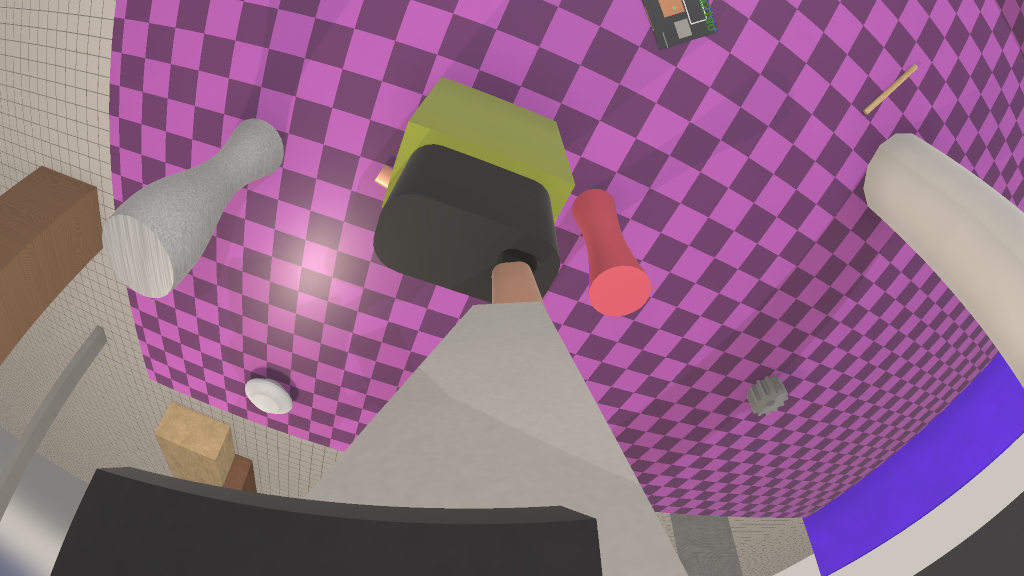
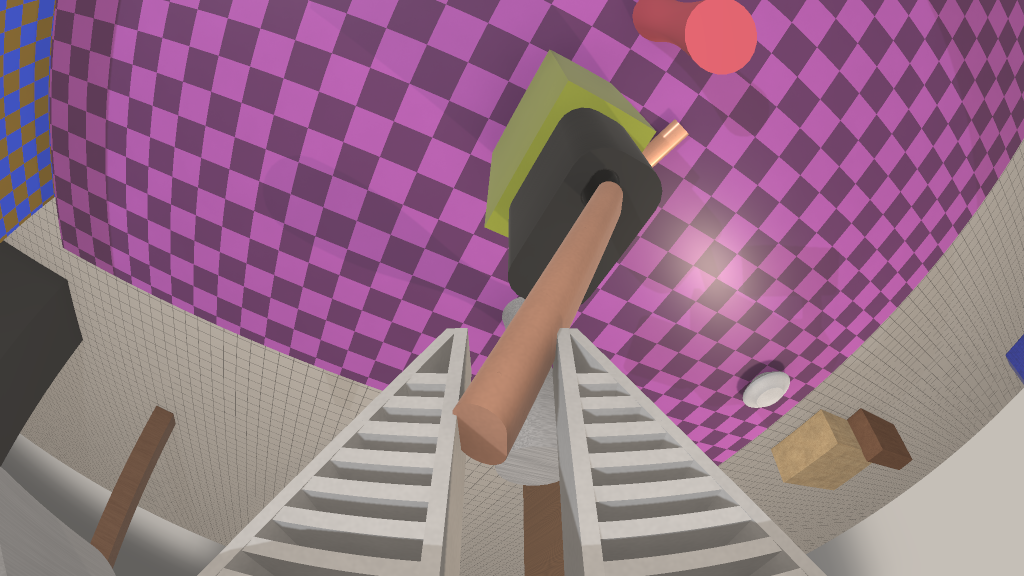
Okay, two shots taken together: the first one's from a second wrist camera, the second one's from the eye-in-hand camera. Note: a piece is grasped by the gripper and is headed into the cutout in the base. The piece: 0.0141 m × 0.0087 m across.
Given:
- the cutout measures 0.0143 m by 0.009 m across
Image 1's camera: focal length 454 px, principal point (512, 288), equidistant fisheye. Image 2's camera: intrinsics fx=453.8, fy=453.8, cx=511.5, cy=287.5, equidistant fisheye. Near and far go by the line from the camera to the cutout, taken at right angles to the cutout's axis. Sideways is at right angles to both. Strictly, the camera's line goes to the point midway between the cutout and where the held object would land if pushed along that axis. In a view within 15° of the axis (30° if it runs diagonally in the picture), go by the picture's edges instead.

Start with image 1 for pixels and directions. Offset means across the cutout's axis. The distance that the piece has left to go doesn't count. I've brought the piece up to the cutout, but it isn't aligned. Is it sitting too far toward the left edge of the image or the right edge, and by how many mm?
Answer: The left edge, 3 mm

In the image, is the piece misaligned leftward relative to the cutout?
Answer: Yes

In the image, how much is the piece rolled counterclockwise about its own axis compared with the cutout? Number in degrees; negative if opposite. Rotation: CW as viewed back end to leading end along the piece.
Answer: 27
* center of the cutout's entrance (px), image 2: (600, 189)
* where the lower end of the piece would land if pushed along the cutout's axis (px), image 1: (511, 268)

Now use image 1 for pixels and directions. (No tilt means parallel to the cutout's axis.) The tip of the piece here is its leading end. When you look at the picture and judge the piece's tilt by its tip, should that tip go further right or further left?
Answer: The tip should go further right.
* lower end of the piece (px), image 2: (608, 202)
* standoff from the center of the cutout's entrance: 3 mm
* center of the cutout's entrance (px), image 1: (518, 262)
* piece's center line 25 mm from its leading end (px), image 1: (515, 294)
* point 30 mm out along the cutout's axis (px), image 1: (520, 318)
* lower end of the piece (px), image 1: (511, 274)
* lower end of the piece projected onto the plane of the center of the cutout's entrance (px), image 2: (606, 197)
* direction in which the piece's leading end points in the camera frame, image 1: [-0.05, -0.27, 0.96]
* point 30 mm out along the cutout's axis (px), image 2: (618, 237)

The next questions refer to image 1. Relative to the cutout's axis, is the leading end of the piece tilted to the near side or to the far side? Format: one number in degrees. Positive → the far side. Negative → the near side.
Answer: 22

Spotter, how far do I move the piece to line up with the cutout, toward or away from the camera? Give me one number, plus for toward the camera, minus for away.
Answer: +3 mm

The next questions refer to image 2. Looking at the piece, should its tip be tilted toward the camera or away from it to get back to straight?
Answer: toward
